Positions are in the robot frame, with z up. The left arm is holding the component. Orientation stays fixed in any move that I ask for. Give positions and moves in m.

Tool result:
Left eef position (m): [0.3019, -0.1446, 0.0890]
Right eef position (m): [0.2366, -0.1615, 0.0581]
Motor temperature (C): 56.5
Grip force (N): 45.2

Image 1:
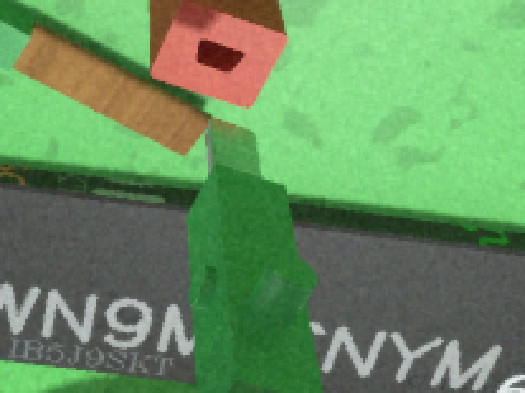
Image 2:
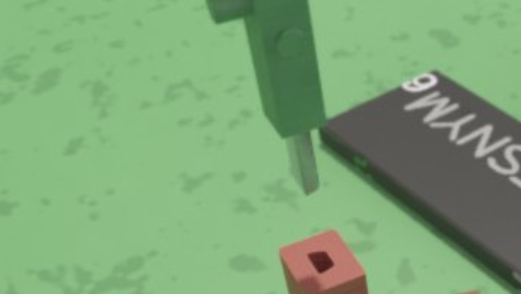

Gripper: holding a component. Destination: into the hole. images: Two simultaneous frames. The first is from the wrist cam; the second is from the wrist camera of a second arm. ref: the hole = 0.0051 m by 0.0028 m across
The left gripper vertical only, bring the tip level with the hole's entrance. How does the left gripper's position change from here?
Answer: [0.0000, 0.0000, -0.0138]
